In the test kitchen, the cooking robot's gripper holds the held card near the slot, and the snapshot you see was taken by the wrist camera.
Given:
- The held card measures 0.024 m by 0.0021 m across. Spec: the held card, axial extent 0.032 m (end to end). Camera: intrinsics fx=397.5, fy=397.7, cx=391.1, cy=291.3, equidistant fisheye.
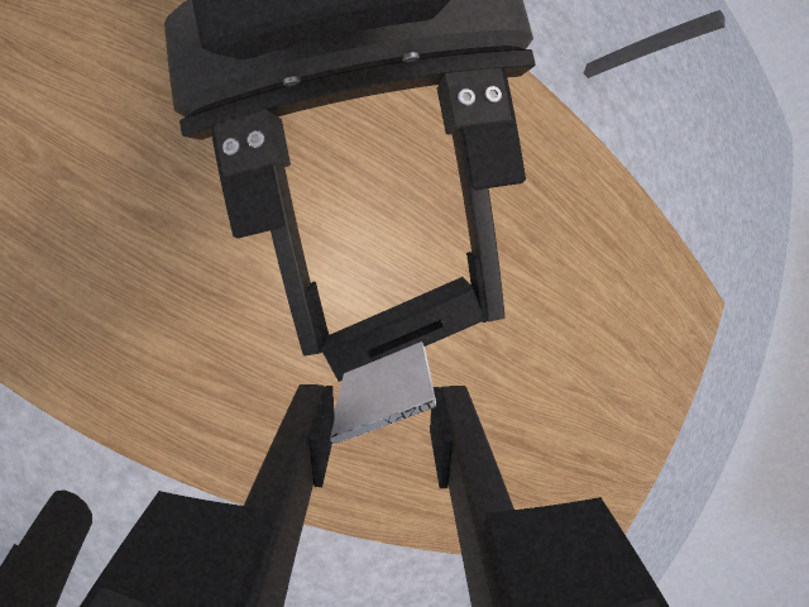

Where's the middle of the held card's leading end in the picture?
(383, 360)

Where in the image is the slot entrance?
(404, 339)

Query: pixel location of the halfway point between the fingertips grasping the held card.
(382, 409)

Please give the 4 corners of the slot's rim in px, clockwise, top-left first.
(366, 351), (440, 319), (443, 326), (370, 358)

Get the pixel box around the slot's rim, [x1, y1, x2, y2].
[366, 319, 443, 358]

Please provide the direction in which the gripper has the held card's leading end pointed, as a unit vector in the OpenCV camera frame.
[-0.01, -0.24, 0.97]

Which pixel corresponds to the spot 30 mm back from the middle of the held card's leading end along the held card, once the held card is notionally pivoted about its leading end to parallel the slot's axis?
(381, 416)

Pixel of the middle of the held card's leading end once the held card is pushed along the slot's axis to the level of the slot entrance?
(384, 347)

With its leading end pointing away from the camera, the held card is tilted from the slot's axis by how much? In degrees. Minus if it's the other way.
-1

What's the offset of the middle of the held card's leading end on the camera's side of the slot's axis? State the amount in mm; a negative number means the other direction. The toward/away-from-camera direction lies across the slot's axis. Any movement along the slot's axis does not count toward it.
-2

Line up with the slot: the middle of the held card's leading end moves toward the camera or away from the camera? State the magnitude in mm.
Toward, 2 mm

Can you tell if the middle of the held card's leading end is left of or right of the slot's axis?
Left

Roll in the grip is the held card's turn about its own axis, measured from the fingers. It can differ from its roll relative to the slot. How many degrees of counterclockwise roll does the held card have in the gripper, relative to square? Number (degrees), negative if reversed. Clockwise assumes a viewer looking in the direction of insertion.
+25
